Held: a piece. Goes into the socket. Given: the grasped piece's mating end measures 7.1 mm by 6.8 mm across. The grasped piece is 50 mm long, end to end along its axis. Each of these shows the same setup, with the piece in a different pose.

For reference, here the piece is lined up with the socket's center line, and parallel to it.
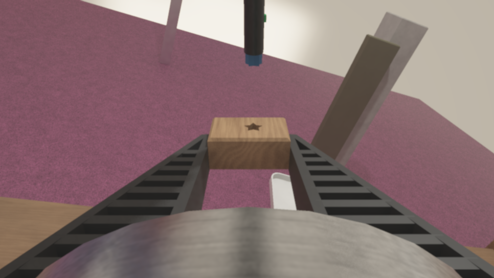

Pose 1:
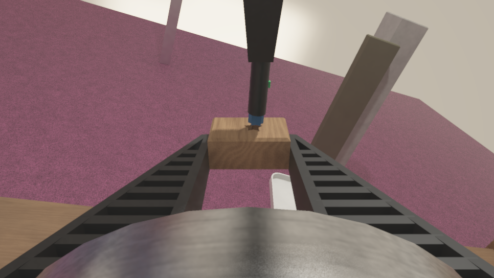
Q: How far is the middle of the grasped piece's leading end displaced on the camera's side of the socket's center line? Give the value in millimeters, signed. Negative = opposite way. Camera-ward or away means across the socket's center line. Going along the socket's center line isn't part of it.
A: +3.1

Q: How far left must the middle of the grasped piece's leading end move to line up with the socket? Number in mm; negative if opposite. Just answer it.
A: +1.1

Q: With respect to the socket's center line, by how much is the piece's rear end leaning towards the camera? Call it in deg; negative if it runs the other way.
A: -9
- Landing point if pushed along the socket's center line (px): x=255, y=130

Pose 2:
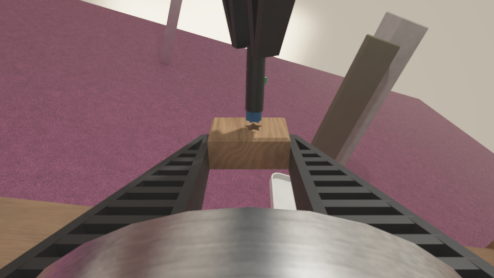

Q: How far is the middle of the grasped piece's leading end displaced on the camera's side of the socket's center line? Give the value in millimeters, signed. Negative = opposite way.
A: +3.8

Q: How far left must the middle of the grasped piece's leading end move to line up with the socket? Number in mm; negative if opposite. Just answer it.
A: +0.2

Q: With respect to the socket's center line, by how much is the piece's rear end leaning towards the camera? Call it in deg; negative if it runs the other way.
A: -12
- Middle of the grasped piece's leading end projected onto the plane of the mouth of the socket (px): x=253, y=130

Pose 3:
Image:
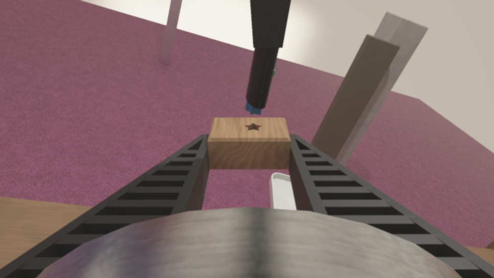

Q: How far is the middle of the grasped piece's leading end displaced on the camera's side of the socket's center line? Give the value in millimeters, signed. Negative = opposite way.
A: +9.6

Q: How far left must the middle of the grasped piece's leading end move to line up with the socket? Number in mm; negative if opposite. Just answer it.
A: +0.1

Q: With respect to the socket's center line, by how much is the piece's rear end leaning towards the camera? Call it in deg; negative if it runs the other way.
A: +7
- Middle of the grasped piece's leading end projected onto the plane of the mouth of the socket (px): x=253, y=136

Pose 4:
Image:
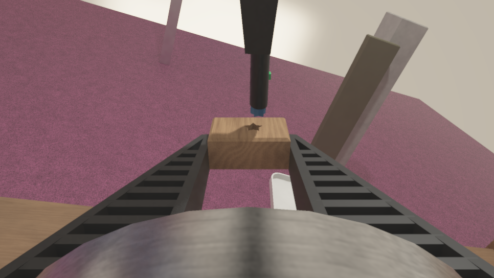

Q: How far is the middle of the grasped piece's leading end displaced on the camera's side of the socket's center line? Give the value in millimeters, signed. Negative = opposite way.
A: -0.8

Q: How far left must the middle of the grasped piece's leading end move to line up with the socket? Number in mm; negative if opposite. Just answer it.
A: +2.2

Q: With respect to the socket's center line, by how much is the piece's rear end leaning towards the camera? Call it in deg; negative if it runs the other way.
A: 0
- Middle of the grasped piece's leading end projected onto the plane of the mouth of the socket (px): x=257, y=126

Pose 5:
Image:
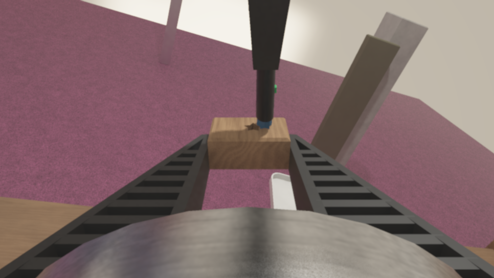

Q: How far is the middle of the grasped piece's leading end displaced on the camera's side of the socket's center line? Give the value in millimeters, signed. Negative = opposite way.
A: -0.8

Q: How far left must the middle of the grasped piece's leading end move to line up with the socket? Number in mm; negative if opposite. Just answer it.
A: +5.2

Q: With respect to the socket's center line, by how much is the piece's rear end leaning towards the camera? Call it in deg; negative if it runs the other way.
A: 0
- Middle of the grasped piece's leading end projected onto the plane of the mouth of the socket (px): x=264, y=126

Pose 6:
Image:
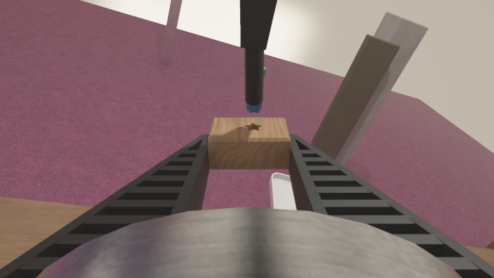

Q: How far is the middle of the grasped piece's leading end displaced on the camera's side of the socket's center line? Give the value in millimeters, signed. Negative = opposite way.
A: -0.4

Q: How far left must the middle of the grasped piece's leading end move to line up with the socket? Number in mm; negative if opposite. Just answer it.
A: +0.3

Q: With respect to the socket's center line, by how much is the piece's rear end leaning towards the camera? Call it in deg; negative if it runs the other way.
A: 0
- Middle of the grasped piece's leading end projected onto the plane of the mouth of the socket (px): x=253, y=126

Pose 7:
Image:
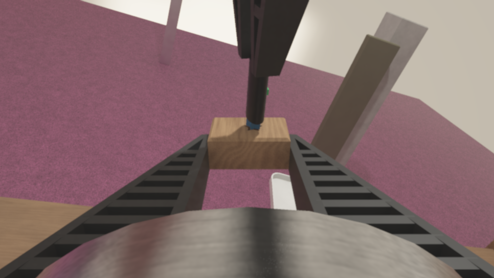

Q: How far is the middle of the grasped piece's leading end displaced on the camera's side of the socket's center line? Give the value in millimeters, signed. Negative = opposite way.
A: +0.3

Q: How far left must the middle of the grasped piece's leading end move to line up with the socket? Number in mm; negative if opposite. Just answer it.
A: +0.3

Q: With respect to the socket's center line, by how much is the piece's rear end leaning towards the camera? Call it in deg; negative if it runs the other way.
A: +7
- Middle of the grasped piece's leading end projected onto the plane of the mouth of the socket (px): x=253, y=127
